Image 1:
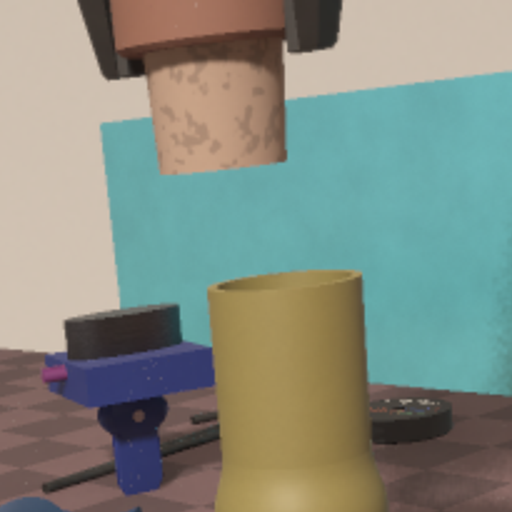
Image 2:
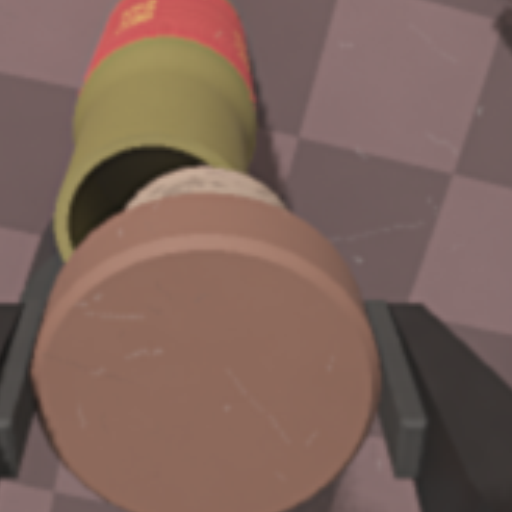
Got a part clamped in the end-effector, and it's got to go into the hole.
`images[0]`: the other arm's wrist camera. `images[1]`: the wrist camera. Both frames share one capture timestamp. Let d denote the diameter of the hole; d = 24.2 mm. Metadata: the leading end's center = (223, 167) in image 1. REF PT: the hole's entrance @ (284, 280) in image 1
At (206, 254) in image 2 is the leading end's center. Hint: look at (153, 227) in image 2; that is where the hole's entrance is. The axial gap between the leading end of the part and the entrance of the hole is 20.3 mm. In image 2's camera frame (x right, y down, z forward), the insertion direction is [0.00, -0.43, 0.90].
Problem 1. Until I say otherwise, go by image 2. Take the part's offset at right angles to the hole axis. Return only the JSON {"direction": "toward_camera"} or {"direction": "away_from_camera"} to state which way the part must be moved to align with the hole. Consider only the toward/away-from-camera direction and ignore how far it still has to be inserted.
{"direction": "away_from_camera"}
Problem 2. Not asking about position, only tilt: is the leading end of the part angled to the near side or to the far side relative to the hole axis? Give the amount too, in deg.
0°
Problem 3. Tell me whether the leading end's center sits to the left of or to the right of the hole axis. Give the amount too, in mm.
6.9 mm right
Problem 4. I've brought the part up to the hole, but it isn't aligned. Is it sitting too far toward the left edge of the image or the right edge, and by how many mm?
The right edge, 6.9 mm
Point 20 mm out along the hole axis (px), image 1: (275, 163)
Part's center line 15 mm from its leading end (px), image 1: (215, 76)
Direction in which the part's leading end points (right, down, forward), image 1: [0.11, 0.94, 0.32]
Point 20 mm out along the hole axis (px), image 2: (146, 294)
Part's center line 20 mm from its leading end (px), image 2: (206, 339)
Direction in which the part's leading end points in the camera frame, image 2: [0.00, -0.43, 0.90]
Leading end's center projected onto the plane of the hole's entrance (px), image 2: (206, 190)
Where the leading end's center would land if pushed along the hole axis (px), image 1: (233, 285)
